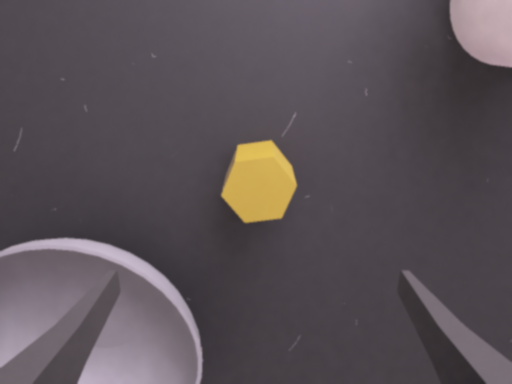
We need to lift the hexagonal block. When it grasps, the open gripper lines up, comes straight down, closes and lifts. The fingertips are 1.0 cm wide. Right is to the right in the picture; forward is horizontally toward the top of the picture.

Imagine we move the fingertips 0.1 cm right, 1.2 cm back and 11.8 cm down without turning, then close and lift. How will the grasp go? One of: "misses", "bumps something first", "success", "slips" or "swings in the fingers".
misses

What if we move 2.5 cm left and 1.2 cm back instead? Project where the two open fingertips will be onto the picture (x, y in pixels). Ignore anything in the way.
(55, 307) and (326, 307)

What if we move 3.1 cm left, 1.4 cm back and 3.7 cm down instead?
(82, 258) and (299, 258)
